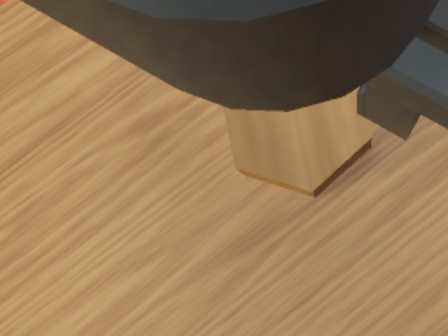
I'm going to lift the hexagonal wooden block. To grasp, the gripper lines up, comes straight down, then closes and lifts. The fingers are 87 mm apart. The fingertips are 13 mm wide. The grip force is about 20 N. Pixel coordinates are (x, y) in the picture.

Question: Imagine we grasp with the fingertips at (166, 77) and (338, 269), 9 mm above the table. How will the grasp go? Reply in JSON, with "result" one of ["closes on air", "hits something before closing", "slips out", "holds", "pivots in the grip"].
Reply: {"result": "slips out"}
